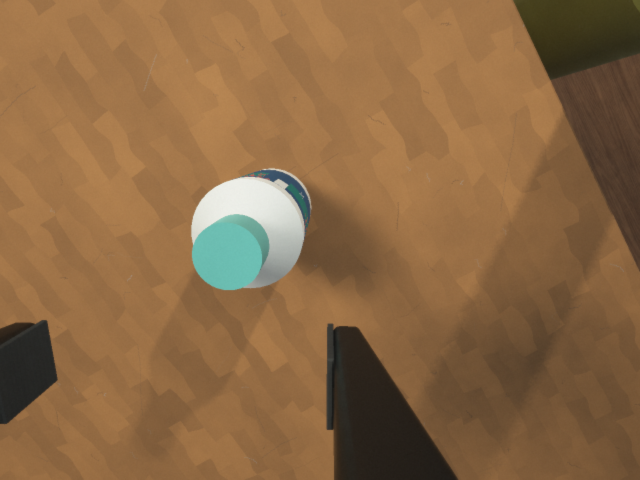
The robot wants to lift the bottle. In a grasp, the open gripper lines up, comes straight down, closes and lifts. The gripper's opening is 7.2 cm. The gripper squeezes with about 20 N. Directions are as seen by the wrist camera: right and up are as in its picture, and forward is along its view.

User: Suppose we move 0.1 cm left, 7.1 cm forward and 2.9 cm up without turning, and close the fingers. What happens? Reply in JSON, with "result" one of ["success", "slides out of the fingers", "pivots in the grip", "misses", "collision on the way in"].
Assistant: {"result": "success"}

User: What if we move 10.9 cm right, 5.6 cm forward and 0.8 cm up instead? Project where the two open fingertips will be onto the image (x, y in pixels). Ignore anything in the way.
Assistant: (415, 290) and (594, 292)

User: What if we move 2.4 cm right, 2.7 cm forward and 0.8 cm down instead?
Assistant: (182, 350) and (399, 353)

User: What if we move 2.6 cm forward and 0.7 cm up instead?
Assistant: (107, 307) and (325, 309)
